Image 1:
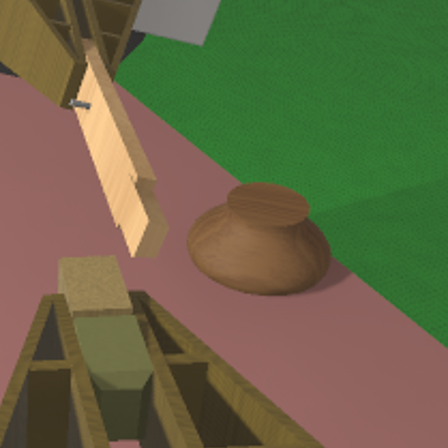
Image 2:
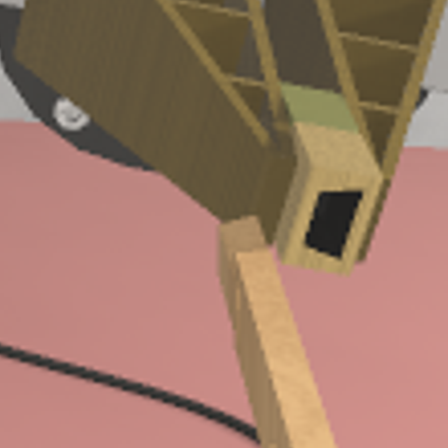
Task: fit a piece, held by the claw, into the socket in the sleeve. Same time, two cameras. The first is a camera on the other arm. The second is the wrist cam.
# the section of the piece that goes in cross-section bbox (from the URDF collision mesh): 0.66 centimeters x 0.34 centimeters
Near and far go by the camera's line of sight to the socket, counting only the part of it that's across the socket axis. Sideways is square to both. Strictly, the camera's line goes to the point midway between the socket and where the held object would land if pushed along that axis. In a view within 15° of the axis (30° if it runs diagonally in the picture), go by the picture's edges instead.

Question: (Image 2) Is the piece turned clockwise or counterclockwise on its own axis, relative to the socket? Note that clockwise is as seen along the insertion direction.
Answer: Counterclockwise

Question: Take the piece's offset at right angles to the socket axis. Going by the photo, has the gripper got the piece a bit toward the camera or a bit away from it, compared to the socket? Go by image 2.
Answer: A bit toward the camera, 6.4 mm.

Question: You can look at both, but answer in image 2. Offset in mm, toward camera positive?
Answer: 6.4 mm

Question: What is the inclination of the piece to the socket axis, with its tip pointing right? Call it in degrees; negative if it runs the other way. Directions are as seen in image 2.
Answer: 0

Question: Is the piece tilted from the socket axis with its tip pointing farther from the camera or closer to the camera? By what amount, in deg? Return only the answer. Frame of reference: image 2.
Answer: 0 deg

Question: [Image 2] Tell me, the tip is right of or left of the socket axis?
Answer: Left
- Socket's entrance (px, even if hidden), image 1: (85, 290)
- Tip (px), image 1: (151, 241)
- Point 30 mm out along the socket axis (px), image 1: (55, 180)
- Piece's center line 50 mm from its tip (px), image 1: (93, 96)
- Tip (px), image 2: (236, 248)
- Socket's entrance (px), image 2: (331, 221)
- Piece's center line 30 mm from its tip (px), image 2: (286, 413)
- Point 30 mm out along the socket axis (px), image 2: (392, 371)
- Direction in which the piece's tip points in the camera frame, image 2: [-0.04, -0.58, 0.81]
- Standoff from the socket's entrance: 10.7 mm
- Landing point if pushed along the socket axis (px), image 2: (222, 200)
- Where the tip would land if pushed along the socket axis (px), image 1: (169, 285)
